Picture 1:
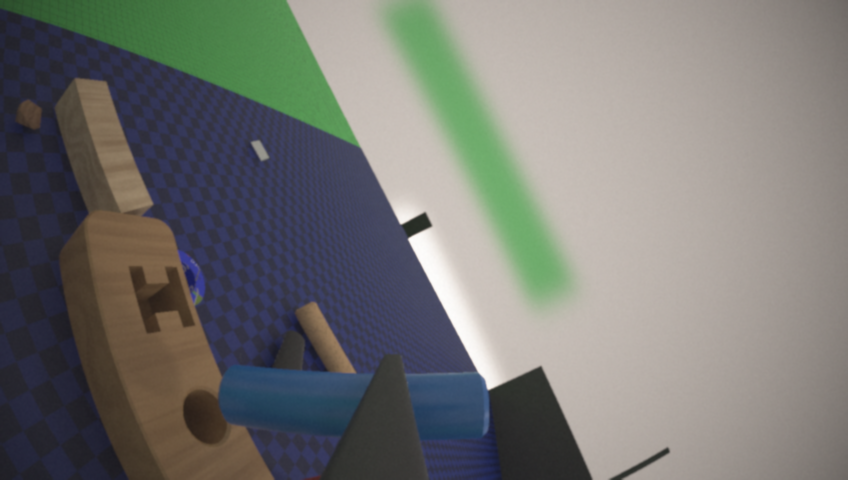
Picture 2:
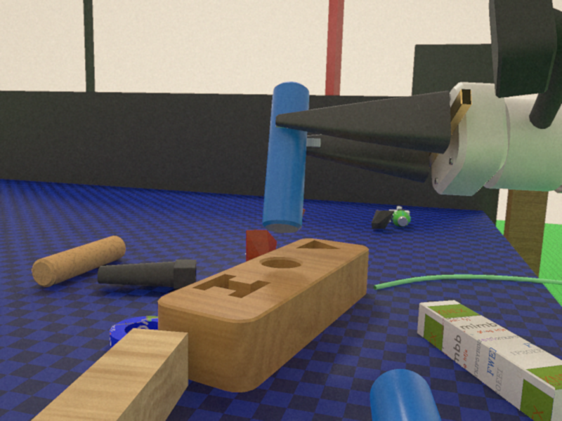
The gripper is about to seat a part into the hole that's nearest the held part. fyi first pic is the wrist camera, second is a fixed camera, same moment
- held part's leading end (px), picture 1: (231, 394)
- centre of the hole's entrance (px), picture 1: (207, 416)
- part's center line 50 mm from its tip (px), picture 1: (349, 405)
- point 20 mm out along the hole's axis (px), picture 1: (235, 406)
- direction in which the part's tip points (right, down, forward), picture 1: [-1.00, 0.02, 0.01]
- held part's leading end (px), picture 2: (281, 228)
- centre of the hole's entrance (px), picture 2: (281, 262)
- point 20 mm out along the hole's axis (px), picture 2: (282, 232)
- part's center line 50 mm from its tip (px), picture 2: (286, 155)
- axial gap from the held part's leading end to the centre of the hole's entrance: 2.35 cm
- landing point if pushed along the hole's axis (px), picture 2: (280, 264)
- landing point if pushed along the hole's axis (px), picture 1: (198, 406)

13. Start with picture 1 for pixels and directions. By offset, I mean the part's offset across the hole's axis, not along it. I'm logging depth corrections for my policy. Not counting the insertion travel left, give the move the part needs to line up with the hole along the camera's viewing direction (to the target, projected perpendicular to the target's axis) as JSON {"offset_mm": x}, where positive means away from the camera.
{"offset_mm": 2.8}

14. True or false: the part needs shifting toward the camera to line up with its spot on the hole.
False

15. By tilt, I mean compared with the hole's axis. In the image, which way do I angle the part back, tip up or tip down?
Tip down

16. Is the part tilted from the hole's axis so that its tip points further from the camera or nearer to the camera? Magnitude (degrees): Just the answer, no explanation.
nearer, 13°

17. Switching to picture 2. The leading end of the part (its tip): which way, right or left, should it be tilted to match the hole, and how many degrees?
Right, 2°

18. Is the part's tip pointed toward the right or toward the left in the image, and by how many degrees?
Toward the left, 2°

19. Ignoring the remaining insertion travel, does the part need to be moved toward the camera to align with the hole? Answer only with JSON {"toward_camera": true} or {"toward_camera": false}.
{"toward_camera": false}

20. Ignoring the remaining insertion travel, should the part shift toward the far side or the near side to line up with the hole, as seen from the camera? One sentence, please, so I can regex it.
It should shift toward the far side.
